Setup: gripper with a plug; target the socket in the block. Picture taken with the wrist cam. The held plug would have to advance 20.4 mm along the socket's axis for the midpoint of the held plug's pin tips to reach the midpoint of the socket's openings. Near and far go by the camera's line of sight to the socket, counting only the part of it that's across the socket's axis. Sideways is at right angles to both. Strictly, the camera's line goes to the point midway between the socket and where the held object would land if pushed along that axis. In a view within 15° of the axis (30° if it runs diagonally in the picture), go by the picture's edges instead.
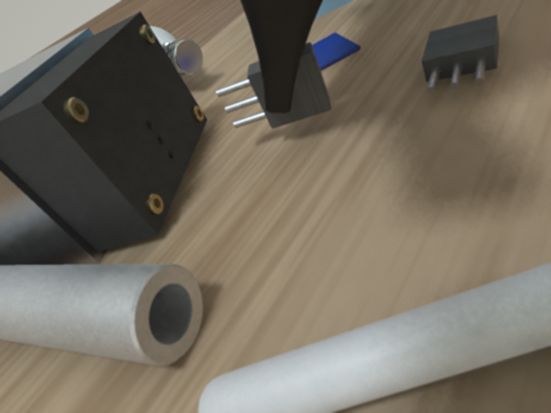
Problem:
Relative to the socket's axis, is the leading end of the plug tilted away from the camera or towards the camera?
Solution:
towards
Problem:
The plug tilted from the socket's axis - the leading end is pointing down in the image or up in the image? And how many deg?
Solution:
1° up
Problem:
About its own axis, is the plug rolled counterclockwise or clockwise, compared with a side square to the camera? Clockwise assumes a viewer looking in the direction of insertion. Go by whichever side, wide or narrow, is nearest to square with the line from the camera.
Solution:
counterclockwise
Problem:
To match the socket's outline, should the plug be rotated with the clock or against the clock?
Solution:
with
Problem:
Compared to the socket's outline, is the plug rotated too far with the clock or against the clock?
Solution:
against
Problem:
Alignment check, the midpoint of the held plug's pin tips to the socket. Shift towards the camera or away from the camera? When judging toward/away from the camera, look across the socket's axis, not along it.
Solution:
towards
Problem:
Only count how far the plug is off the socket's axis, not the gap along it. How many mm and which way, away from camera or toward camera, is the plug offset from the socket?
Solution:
2.9 mm away from the camera.
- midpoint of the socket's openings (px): [160, 140]
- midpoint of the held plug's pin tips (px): [226, 109]
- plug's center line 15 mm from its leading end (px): [279, 91]
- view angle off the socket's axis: 58°
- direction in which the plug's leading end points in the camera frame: [-0.93, 0.25, 0.26]
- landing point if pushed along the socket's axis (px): [164, 133]
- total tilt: 4°
